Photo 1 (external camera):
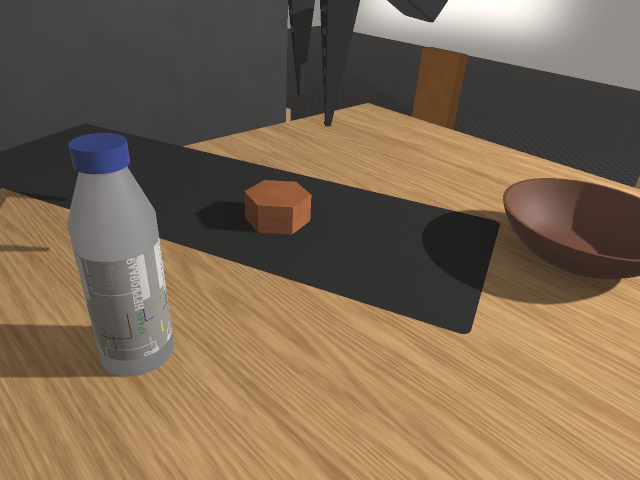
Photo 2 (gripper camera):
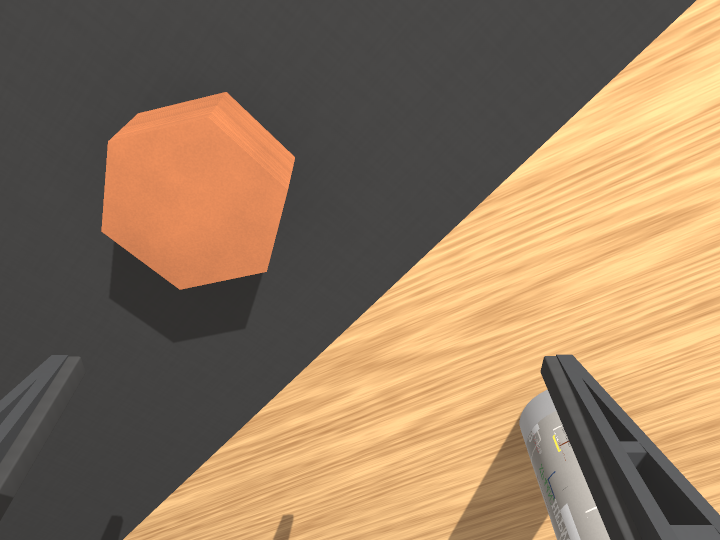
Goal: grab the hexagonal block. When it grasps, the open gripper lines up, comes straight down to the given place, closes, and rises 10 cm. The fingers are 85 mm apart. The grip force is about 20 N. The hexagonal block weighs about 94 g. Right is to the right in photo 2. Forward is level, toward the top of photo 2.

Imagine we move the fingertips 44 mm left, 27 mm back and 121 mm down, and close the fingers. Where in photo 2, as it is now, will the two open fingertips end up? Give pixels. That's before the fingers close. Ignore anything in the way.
(113, 208) and (331, 209)

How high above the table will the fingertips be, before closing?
14 mm

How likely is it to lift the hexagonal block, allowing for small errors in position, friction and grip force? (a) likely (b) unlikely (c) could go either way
a

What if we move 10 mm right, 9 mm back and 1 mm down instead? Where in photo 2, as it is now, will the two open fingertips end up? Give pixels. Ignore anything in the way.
(148, 394) and (582, 393)
